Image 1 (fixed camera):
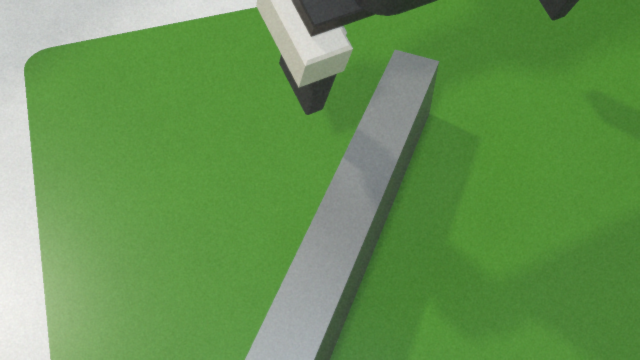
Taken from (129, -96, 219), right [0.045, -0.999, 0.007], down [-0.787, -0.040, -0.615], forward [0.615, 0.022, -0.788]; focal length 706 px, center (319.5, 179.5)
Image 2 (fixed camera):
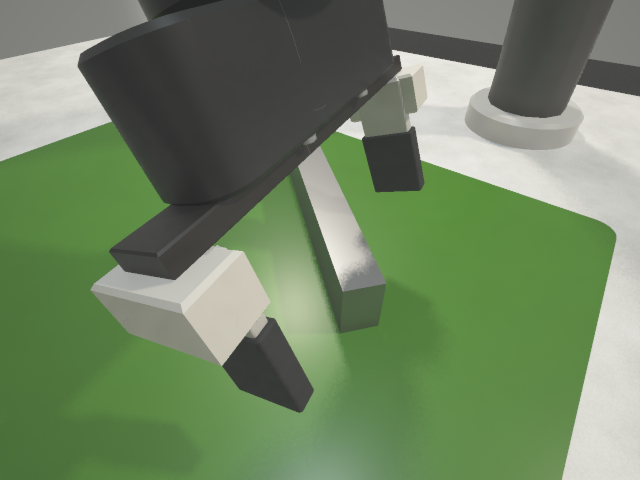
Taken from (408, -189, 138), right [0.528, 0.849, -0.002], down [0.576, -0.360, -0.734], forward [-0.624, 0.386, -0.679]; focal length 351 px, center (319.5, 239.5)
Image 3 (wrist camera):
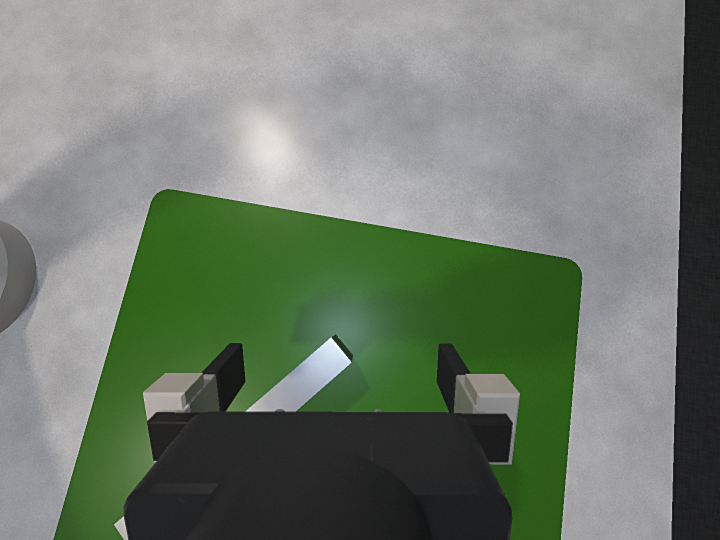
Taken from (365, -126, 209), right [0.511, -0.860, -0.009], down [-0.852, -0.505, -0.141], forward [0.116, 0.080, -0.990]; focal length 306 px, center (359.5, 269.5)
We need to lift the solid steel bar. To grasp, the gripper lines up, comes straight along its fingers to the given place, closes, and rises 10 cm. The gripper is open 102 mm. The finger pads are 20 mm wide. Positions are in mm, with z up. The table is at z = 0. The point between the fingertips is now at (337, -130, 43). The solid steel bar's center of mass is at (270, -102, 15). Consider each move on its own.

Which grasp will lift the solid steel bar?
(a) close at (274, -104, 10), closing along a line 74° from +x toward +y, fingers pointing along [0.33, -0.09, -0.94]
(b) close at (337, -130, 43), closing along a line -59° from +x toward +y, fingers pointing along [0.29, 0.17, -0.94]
(a)

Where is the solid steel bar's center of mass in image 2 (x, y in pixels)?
(321, 205)

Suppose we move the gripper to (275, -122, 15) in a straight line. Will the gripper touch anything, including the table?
Yes.

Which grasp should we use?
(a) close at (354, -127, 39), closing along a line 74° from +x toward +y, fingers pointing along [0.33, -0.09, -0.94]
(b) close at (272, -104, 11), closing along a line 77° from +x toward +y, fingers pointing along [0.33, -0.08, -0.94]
(b)

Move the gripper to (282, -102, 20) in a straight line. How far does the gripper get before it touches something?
All the way
